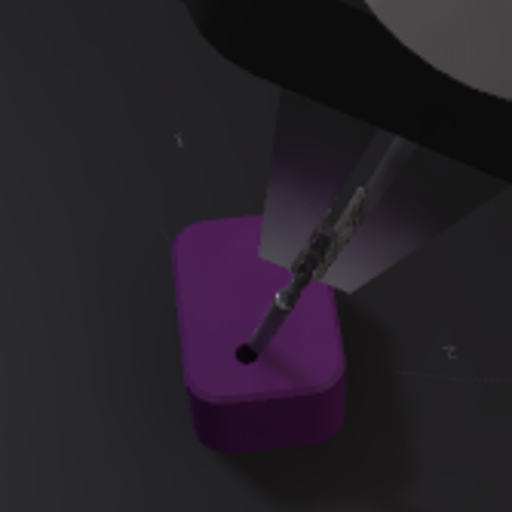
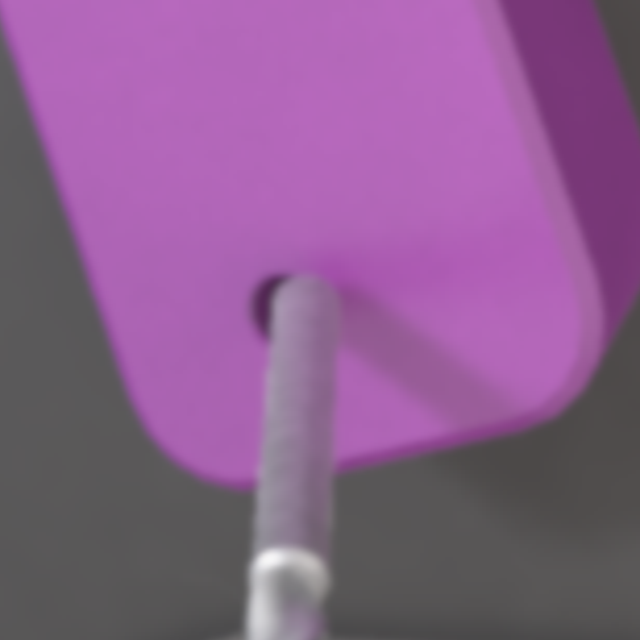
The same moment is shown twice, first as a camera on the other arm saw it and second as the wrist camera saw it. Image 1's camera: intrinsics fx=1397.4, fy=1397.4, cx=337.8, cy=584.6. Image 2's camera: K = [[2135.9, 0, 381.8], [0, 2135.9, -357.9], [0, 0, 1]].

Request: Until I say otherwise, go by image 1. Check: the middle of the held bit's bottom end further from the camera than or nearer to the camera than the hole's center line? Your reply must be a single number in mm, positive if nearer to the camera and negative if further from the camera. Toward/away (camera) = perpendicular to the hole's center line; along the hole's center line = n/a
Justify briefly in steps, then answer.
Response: Image 1: leading end at (258, 344), hole at (246, 353)
Image 2: leading end at (307, 300), hole at (285, 314)
Let g be the gap along the axis, d the offset away from image 1's camera, and s the offset to the right in image 1
s ≈ 2.7 mm
In image 1 it looks 1.9 mm out along the axis: 0.57 g + 0.82 d - 0.01 s = 1.9
In image 2 it looks -1.7 mm out along the axis: 0.49 g - 0.42 d - 0.76 s = -1.7
Solving: g = 1.7 mm, d = 1.2 mm
Answer: -1.2
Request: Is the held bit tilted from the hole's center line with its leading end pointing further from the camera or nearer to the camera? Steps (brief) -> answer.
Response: Leading end at (258, 344)
50 mm back along its center line: (311, 258)
If it were straight, that would be at (245, 191)
The difference has a component of 60.1 px nearer to the camera
At about 4.17 px/mm, that's 60.1 / 4.17 = 14.4 mm
Its back end leans asin(14.4 / 50) = 17° that way, so its leading end points further from the camera
Answer: further
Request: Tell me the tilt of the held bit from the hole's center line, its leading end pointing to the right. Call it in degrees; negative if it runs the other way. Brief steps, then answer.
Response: Leading end at (258, 344)
50 mm back along its center line: (311, 258)
If it were straight, that would be at (245, 191)
The difference has a component of 59.2 px to the right
At about 5.26 px/mm, that's 59.2 / 5.26 = 11.3 mm
Its back end leans asin(11.3 / 50) = 13° that way, so its leading end points to the left
Answer: -13
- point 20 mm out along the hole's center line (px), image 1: (241, 299)
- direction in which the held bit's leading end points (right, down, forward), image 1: [-0.26, 0.16, 0.95]
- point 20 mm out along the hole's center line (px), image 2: (167, 434)
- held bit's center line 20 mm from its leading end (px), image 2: (295, 491)
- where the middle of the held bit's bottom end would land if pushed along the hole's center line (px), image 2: (316, 291)
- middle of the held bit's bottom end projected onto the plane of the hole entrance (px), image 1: (258, 348)
